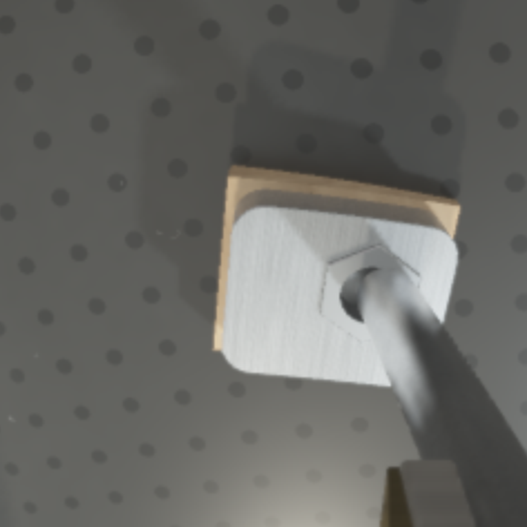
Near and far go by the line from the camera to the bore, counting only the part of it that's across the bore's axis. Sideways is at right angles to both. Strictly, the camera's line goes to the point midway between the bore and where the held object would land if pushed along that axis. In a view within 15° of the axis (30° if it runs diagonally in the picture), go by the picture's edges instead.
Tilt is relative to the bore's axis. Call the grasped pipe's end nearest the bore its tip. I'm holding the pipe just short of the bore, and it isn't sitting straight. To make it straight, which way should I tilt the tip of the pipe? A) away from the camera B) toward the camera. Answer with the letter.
B
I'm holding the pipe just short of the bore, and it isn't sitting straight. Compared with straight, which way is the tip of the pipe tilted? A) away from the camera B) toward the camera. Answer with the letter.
A
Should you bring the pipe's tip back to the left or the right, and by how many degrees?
The right, 3°
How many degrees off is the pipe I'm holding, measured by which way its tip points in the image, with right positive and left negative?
-3°
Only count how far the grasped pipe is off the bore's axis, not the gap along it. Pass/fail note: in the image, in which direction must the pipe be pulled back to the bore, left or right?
Left
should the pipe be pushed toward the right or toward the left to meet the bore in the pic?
toward the left
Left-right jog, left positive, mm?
3.8 mm
